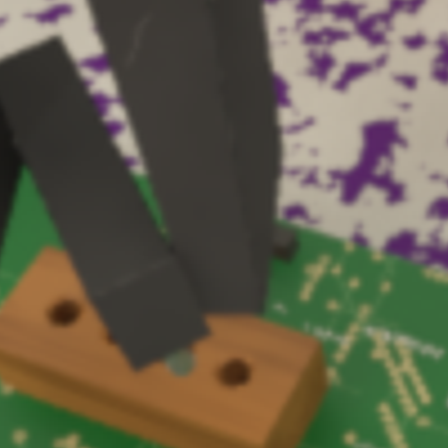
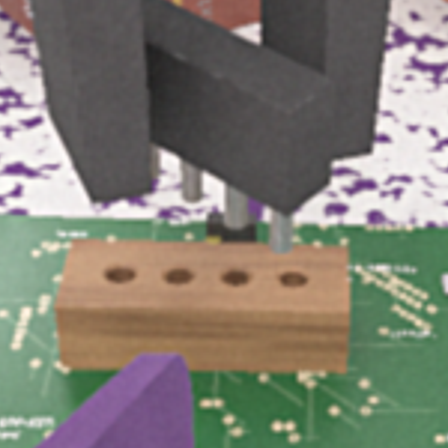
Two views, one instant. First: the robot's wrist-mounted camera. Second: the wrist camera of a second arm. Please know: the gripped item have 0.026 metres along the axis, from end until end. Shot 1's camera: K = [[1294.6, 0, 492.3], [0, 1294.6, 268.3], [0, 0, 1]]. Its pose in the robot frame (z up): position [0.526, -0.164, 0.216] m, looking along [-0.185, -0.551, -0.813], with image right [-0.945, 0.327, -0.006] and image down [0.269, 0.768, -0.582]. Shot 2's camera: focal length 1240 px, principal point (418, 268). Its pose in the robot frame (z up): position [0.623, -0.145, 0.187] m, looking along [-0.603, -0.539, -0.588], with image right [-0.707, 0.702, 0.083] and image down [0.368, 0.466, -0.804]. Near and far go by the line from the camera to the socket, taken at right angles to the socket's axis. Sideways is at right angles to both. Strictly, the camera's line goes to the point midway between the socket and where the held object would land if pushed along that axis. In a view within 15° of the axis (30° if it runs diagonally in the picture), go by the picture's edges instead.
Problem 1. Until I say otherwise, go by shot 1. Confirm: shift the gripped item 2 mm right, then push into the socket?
No. That move goes the wrong way. Swing the gripped item's top 4° right and 4° away from the camera, pivoting on its lower end. Twist it 39° counterclockwise, as seen from its top. Move the gripped item 2 mm left. Then guide it straight in.
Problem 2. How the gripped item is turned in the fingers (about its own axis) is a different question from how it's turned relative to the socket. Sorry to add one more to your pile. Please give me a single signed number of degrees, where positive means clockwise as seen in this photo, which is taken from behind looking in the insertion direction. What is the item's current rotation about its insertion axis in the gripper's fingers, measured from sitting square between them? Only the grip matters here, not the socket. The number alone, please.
-29
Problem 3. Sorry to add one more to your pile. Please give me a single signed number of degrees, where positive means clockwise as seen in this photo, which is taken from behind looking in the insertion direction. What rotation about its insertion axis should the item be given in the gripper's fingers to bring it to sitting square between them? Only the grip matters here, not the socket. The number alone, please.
29
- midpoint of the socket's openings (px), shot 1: (148, 340)
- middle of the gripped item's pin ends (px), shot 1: (143, 285)
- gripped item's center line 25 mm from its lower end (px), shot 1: (76, 163)
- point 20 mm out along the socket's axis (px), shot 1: (108, 243)
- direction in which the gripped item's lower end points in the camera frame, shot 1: [0.04, 0.51, 0.86]
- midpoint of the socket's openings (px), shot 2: (207, 274)
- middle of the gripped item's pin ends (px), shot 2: (214, 209)
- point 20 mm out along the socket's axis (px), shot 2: (205, 152)
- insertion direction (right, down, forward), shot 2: [-0.08, 0.80, 0.59]
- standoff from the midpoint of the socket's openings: 10 mm
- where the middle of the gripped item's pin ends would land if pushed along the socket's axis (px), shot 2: (215, 267)
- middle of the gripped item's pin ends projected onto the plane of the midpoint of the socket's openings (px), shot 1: (161, 331)
